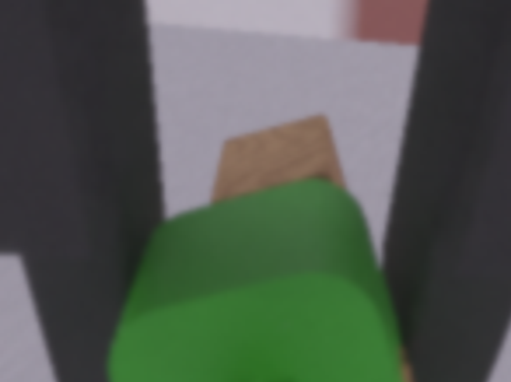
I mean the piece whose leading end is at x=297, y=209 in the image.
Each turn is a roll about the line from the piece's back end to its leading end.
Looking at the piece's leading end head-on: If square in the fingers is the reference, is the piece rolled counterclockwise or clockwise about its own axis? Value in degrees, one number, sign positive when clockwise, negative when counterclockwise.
18

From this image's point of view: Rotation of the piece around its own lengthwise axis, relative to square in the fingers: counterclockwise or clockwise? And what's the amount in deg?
counterclockwise, 18 degrees
